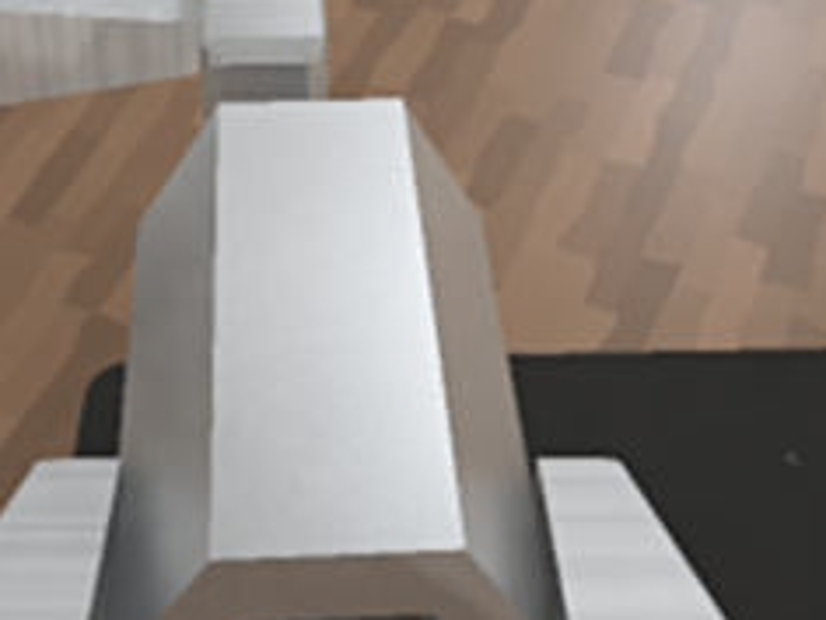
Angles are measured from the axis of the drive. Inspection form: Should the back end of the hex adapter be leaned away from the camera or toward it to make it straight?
The back end should be leaned 5° toward the camera.
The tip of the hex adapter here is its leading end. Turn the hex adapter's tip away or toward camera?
away
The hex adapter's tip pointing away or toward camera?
toward
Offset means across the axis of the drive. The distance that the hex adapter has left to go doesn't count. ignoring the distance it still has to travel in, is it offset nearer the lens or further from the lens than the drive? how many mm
further from the lens, 1 mm
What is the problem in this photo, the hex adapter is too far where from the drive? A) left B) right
B
